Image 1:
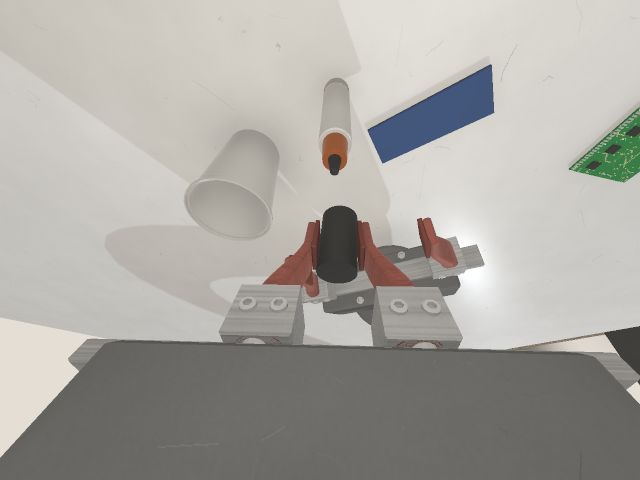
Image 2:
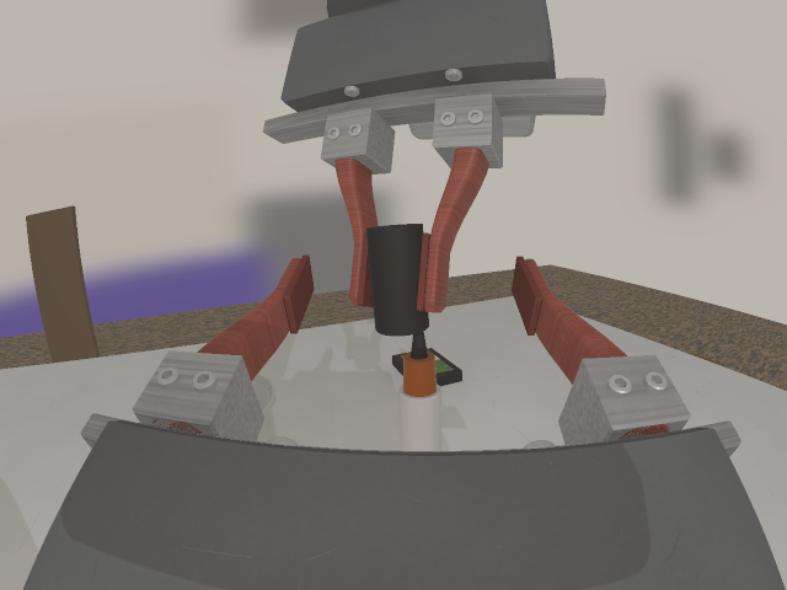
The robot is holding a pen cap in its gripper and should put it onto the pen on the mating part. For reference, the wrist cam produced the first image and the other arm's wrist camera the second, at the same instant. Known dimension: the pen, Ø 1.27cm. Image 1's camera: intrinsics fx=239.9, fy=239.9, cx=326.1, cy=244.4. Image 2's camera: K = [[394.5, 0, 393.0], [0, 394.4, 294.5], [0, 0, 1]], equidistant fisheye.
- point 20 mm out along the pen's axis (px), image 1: (333, 202)

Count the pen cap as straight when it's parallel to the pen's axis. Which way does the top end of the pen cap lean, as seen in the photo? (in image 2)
Left

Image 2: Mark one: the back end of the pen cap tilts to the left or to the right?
left
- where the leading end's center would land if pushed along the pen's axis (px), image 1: (339, 205)
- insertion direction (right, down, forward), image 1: [0.04, -0.78, 0.63]

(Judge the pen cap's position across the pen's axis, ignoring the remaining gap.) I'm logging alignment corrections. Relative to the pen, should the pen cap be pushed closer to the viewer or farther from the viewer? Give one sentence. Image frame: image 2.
It should be pushed farther from the viewer.

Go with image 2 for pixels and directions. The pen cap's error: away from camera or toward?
Toward the camera.

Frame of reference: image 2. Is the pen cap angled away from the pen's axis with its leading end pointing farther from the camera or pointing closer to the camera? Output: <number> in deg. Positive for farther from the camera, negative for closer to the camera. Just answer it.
-1
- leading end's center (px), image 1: (339, 218)
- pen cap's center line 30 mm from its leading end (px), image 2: (394, 228)
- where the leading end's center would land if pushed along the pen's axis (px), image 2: (403, 353)
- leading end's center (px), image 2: (402, 327)
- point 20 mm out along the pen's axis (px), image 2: (417, 277)

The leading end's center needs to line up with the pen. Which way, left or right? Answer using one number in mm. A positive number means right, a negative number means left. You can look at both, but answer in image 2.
5.3
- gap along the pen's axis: 8.5 mm
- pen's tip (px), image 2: (418, 332)
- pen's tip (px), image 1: (334, 172)
